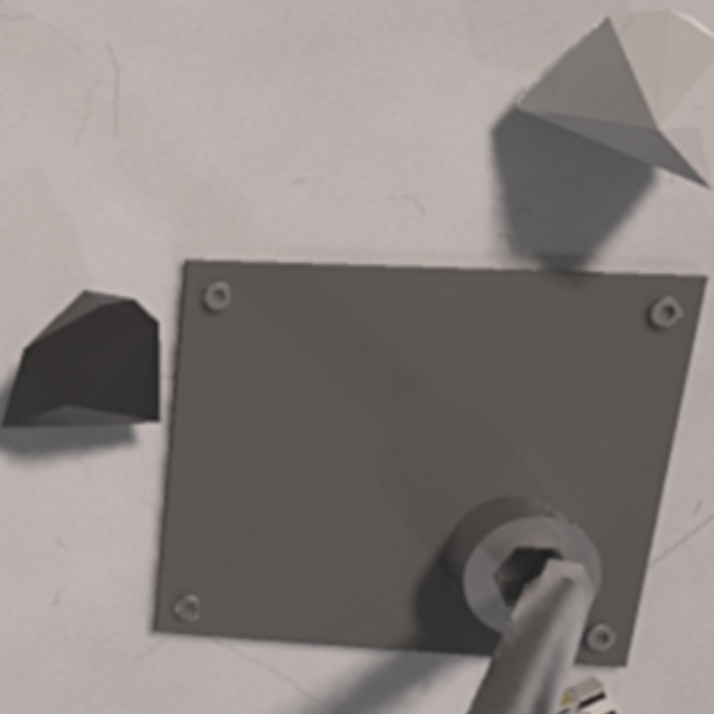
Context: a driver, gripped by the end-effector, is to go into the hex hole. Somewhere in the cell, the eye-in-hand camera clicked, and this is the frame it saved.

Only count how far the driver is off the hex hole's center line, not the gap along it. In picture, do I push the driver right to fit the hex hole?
No

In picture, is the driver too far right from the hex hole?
Yes

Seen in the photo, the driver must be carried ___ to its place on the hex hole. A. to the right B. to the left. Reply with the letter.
B

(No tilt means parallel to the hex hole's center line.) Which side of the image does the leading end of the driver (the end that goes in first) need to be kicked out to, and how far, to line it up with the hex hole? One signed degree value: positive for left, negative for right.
23.3°
